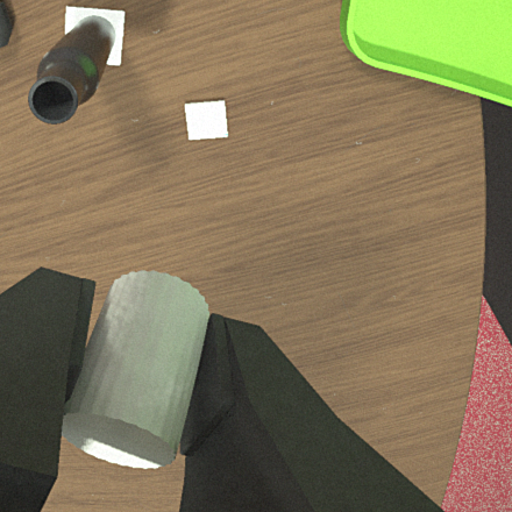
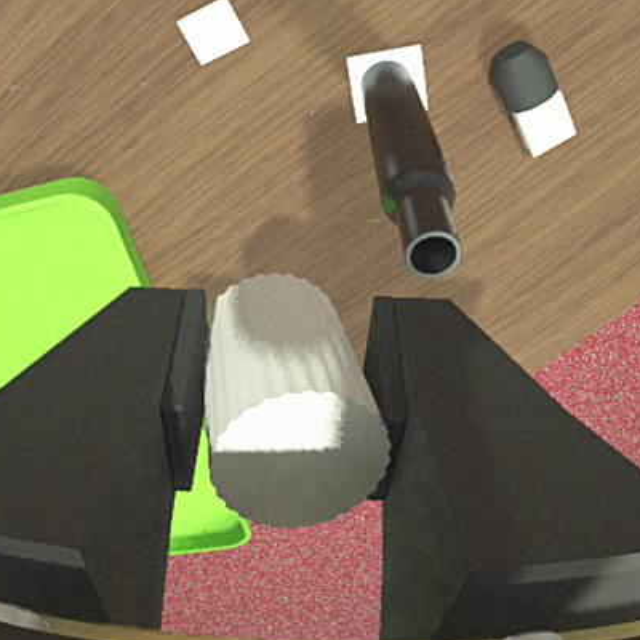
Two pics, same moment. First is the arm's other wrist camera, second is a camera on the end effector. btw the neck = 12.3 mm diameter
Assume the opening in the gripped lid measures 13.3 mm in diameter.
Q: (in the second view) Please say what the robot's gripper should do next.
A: Tilt the gripped lid's back end 12 deg left and 12 deg away from the camera, pivoting on its leading end. Move the gripped lid 28 mm right and 22 mm away from the camera. Then push it straight on.
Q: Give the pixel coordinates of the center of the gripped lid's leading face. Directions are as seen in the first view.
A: x=158, y=306
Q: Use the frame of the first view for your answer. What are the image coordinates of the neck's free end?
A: x=52, y=100
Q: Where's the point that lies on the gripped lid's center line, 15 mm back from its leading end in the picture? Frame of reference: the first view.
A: x=136, y=374
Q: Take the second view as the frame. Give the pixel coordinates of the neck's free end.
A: x=433, y=255
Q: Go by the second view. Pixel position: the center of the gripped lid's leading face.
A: x=271, y=335
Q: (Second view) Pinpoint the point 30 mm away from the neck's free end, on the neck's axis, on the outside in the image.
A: x=457, y=358
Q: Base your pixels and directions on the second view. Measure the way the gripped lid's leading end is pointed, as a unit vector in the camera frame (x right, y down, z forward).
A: [-0.07, -0.32, 0.94]
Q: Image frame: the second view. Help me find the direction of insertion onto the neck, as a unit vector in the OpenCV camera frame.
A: [0.09, -0.53, 0.84]
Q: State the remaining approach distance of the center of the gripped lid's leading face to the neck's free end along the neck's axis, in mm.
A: 43 mm
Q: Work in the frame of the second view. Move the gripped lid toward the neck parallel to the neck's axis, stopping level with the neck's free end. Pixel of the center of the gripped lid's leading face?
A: x=282, y=180
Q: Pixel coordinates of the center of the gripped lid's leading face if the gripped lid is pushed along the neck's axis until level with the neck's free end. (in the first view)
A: x=157, y=195
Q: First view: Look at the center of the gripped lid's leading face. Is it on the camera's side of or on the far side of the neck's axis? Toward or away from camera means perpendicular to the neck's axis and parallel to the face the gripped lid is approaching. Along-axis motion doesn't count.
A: Far side
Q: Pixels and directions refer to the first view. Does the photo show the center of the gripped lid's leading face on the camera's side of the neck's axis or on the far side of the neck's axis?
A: Far side
